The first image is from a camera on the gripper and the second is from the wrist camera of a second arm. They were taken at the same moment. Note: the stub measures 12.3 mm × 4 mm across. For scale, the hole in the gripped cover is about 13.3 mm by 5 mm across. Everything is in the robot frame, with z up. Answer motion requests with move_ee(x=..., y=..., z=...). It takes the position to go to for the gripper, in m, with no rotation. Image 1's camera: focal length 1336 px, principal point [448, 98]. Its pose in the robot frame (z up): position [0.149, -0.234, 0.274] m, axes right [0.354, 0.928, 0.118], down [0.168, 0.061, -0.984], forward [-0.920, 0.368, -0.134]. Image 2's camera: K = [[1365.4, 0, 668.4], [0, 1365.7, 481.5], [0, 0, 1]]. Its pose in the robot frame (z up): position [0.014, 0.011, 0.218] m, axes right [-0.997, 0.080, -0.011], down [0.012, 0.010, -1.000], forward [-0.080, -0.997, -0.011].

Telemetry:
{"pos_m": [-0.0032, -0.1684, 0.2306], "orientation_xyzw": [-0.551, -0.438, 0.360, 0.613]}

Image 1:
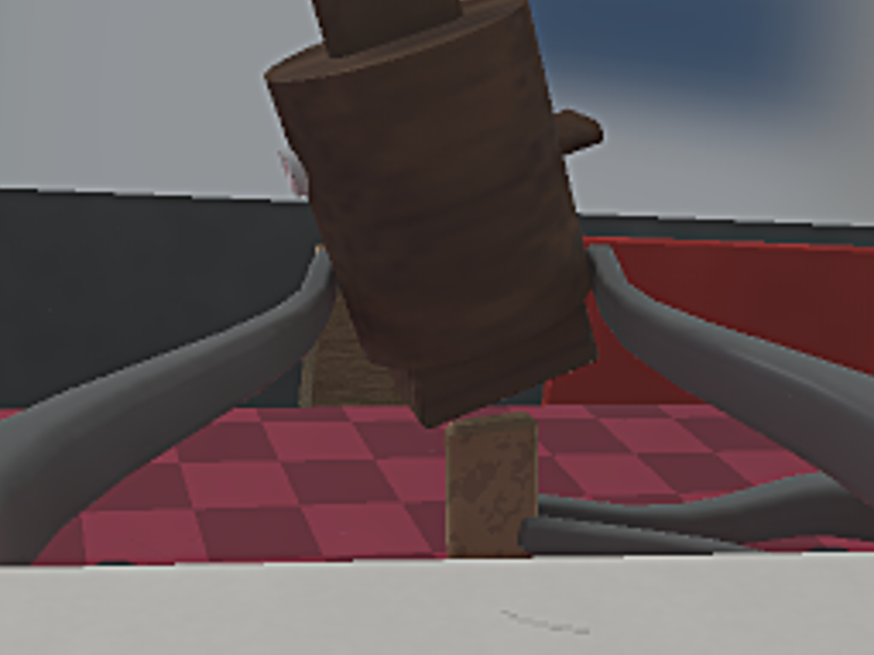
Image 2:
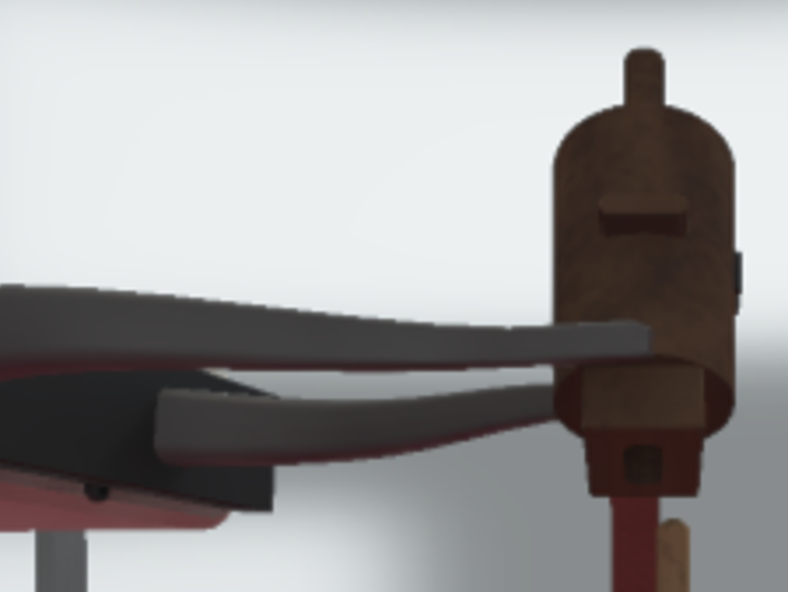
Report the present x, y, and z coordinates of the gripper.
[-0.0032, -0.1684, 0.2306]

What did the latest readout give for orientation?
[-0.551, -0.438, 0.360, 0.613]

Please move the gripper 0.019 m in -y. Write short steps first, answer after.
Now at [-0.0032, -0.1684, 0.2306]
Move by [0.0000, -0.0190, 0.0000]
x: -0.0032 + 0.0000 = -0.0032
y: -0.1684 - 0.0190 = -0.1874
z: 0.2306 + 0.0000 = 0.2306
Final answer: move_ee(x=-0.0032, y=-0.1874, z=0.2306)
